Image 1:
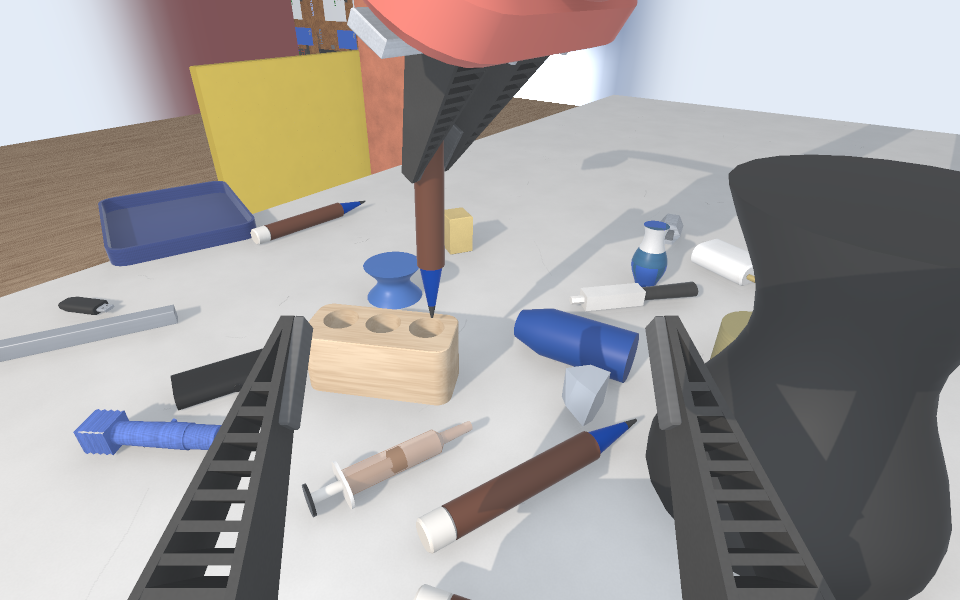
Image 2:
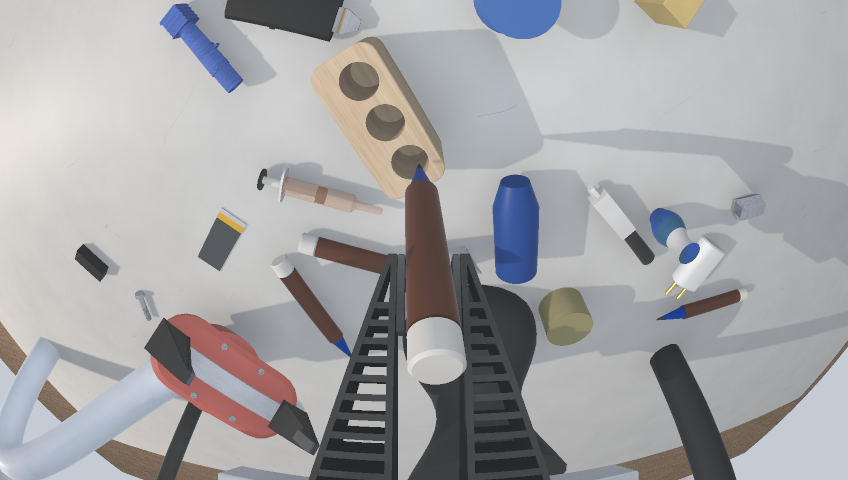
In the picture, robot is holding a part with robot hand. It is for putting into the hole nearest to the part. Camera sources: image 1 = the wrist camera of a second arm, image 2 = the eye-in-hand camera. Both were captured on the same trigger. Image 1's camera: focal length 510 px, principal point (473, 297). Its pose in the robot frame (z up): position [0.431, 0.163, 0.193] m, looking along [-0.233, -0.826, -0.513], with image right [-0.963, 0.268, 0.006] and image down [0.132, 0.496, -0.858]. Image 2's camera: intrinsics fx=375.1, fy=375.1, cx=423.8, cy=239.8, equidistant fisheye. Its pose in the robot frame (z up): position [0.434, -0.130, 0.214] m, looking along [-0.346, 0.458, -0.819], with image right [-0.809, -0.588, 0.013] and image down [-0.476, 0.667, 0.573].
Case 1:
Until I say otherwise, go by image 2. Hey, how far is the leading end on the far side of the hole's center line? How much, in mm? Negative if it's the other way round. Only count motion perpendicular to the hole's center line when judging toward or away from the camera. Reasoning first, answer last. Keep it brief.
Image 2: leading end at (419, 165), hole at (410, 162)
Image 1: leading end at (432, 317), hole at (426, 327)
Let g be the gap along the axis, d the offset away from image 2's camera, and s the offset to the right in image 2
s ≈ 4.6 mm
In image 2 it looks 1.3 mm out along the axis: 0.39 g + 0.92 d - 0.03 s = 1.3
In image 1 it looks 5.4 mm out along the axis: 0.83 g - 0.41 d + 0.39 s = 5.4
Solving: g = 4.2 mm, d = -0.2 mm
Answer: -0.2
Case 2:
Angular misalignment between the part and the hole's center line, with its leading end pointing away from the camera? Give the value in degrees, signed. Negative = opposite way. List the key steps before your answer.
Leading end at (419, 165)
50 mm back along its center line: (423, 216)
If it were straight, that would be at (419, 217)
The difference has a component of 1.0 px nearer to the camera
At about 2.2 px/mm, that's 1.0 / 2.2 = 0.5 mm
Its tail end leans asin(0.5 / 50) = 1° that way, so its leading end points further from the camera
Answer: +1
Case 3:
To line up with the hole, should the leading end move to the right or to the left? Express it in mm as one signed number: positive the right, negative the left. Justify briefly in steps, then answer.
Leading end at (419, 165), hole at (410, 162)
Gap along the axis ≈ 4.3 mm
Pushed straight in, it lands at (419, 162)
Its miss has a component of 9.0 px to the right
Scale that way ≈ 1.95 px/mm
Offset = 9.0 / 1.95 = 4.6 mm
Answer: -4.6
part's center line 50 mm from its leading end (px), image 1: (430, 231)
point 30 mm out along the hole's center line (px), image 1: (424, 279)
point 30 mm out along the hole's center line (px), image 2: (408, 188)
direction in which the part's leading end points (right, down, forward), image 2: [-0.05, -0.57, 0.82]
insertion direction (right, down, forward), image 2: [-0.01, -0.57, 0.82]
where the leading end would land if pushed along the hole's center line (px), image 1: (432, 323)
